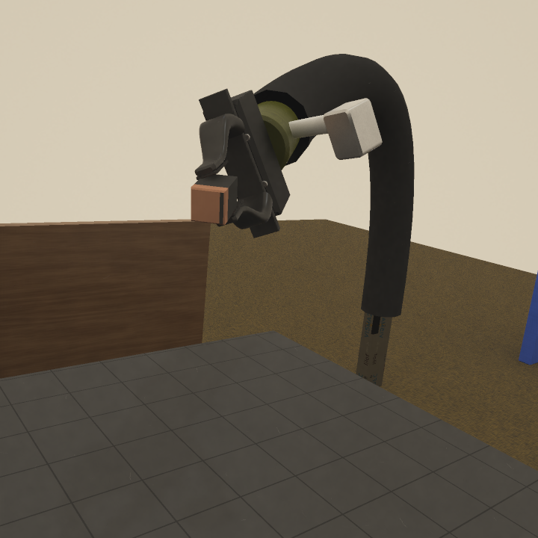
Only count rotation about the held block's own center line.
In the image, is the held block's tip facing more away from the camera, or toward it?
Toward
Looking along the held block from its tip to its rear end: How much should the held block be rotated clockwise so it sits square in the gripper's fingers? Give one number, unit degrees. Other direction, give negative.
-24
